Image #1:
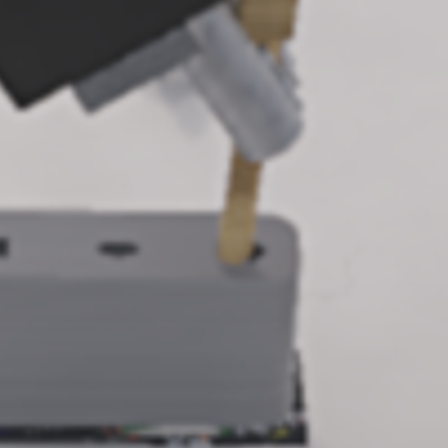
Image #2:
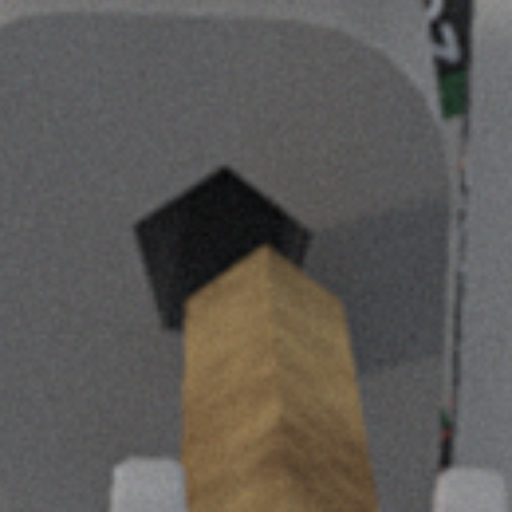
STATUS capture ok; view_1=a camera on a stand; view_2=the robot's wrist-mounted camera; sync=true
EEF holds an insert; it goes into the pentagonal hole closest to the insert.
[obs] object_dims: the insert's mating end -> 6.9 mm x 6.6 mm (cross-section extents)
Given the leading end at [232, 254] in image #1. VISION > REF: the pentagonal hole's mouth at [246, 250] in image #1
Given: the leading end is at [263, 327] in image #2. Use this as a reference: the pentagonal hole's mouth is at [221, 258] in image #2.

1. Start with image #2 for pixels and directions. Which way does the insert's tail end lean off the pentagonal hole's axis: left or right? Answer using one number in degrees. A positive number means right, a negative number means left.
3

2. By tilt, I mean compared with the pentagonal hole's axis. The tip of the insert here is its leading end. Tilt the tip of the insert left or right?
Right

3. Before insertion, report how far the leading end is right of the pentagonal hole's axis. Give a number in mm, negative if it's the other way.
2

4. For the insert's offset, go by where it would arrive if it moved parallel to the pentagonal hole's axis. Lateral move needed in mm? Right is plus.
-2 mm

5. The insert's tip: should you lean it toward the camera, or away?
toward

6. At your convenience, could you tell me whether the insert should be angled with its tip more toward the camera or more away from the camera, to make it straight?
Toward

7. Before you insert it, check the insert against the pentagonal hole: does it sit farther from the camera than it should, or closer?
Farther

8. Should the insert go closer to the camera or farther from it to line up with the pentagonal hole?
Closer

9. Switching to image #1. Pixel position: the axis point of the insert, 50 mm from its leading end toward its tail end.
[262, 40]

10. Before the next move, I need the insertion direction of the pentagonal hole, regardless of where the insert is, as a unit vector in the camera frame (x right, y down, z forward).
[-0.04, 0.85, 0.52]

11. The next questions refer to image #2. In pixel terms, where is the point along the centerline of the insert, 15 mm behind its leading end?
[273, 460]

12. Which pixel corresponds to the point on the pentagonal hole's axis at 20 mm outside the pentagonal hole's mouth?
[191, 465]

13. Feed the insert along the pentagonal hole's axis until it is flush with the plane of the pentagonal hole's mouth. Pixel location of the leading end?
[264, 323]

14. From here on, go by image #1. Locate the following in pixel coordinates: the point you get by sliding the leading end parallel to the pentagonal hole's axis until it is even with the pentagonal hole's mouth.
[232, 256]

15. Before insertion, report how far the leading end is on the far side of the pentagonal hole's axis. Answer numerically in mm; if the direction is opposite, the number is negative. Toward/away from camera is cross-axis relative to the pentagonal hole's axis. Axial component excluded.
-2
